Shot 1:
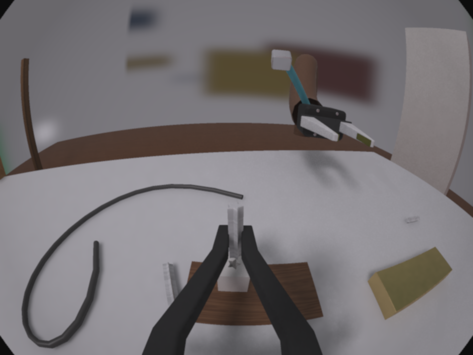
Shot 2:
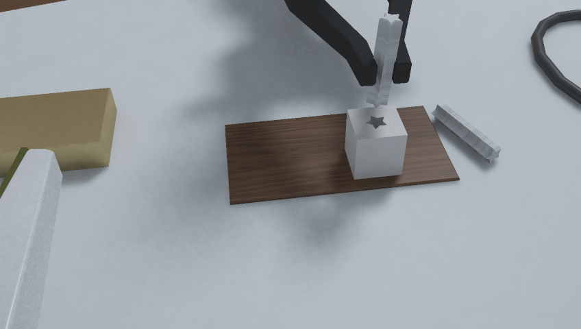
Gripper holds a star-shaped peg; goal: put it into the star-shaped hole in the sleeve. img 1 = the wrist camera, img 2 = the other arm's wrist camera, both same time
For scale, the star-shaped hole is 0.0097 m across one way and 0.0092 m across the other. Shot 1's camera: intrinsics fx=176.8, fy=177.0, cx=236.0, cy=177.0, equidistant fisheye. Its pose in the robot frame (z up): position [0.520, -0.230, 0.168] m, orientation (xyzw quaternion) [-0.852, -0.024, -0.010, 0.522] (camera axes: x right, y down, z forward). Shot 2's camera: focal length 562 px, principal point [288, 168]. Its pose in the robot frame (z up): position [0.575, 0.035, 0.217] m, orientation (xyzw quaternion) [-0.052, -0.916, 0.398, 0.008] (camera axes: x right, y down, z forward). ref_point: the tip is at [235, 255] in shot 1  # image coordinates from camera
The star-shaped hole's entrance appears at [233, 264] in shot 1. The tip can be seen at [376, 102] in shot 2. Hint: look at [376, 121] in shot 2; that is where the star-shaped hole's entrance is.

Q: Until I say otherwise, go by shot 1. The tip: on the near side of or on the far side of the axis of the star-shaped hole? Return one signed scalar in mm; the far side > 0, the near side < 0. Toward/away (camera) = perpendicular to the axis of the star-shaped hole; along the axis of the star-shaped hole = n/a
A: 0.0

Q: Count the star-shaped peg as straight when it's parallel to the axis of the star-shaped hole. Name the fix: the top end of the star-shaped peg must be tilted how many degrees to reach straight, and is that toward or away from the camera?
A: 2 degrees toward the camera

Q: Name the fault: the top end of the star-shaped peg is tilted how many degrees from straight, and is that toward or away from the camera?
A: 2 degrees away from the camera
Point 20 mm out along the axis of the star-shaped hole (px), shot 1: [234, 246]
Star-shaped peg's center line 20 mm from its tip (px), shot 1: [235, 233]
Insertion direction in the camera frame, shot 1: [-0.04, 0.89, 0.45]
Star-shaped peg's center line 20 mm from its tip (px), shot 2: [383, 63]
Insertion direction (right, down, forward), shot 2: [0.03, 0.73, 0.68]
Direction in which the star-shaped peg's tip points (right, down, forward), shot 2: [-0.03, 0.71, 0.71]
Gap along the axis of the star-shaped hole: 10.6 mm
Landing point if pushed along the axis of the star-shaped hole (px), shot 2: [374, 121]
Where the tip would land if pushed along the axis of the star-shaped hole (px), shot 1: [234, 264]

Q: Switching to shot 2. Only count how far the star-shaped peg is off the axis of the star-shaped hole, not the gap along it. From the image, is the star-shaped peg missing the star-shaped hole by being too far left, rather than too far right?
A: Yes

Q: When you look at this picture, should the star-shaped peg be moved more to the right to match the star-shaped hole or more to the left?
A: right
